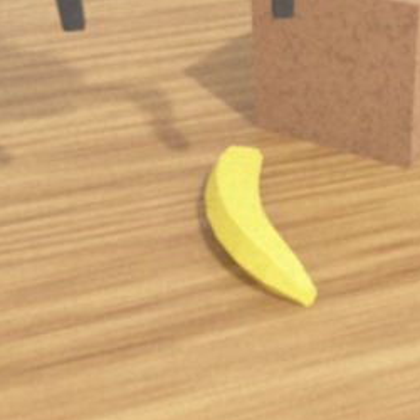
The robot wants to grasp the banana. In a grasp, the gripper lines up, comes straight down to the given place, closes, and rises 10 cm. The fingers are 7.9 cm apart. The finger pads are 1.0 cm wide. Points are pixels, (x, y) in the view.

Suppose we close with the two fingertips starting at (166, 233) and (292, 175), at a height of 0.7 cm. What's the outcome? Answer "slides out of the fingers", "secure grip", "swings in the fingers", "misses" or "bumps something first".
secure grip
